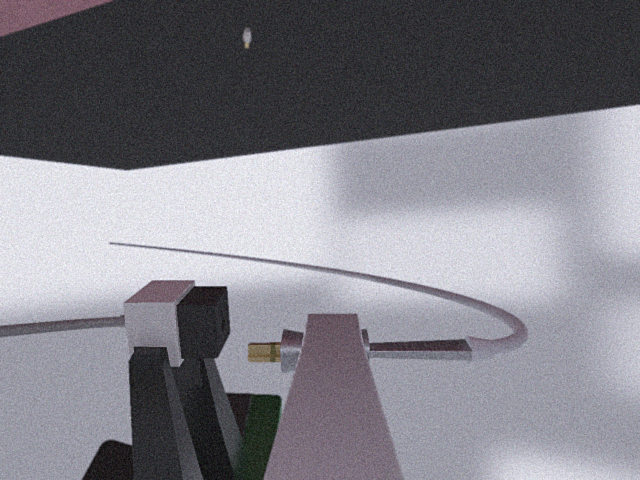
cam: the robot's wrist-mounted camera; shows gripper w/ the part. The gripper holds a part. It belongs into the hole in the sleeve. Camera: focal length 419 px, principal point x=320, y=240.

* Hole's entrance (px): x=223, y=320
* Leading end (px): x=248, y=350
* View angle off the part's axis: 79.5°
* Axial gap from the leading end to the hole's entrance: 9.0 mm
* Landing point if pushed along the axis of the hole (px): x=215, y=351
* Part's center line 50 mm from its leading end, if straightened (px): x=435, y=349
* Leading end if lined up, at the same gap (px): x=254, y=320
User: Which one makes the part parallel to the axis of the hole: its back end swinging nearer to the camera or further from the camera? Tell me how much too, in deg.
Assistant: 0.0°
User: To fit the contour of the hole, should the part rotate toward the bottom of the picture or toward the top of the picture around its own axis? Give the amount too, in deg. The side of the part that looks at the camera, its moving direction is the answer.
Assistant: Hard to tell from this view: probably between 18.0° up and 11.0° down. I'd look again from closer, or from another side.
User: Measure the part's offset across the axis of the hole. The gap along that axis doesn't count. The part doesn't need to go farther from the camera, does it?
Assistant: Yes, it does.
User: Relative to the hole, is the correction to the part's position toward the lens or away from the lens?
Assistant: Away from the lens
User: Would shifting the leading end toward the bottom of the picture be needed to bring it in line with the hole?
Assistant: No
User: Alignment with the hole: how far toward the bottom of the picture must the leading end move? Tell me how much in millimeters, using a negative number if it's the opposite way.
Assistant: -8.3
